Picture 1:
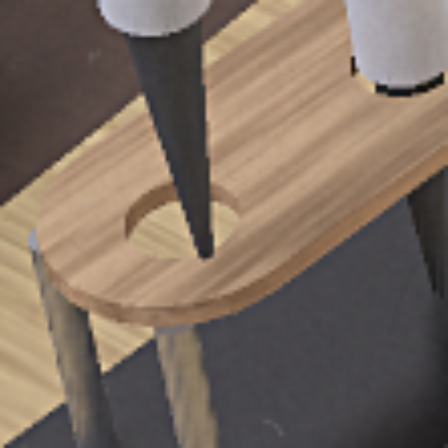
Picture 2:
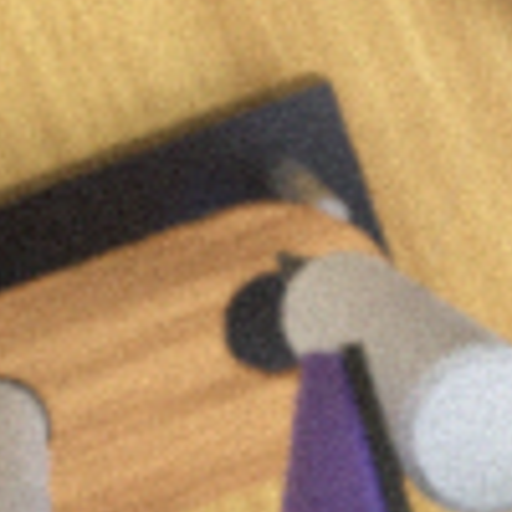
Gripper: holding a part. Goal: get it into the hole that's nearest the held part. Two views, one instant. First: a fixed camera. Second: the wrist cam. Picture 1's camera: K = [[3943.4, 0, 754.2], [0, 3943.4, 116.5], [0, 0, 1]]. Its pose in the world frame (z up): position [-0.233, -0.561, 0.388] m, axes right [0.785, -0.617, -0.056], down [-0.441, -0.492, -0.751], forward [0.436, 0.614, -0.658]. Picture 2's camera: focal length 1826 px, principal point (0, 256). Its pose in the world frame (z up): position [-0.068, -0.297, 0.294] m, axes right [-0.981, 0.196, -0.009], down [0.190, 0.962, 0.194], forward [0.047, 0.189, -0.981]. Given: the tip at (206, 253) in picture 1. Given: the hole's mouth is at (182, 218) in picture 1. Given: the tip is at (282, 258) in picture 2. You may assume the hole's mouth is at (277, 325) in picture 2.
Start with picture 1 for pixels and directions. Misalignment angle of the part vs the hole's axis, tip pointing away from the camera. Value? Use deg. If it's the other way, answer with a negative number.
4
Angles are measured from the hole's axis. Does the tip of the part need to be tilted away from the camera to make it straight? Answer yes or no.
no
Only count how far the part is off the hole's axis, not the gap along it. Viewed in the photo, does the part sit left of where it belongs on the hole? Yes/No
No
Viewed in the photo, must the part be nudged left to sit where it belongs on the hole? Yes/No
Yes
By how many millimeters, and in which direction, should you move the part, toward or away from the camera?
8.4 mm away from the camera
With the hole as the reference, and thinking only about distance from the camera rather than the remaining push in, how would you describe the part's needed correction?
Further from the camera
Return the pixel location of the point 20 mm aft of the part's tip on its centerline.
(182, 131)
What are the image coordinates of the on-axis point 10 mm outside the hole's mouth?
(169, 155)
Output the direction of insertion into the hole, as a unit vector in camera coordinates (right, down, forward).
[0.06, 0.75, 0.66]
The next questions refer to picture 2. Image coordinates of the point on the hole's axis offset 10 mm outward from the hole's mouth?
(289, 345)
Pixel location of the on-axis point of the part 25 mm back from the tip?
(318, 289)
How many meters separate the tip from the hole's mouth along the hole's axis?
0.0014 m
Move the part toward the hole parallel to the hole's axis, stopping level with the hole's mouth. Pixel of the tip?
(280, 256)
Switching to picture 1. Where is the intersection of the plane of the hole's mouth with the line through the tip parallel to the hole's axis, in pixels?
(207, 262)
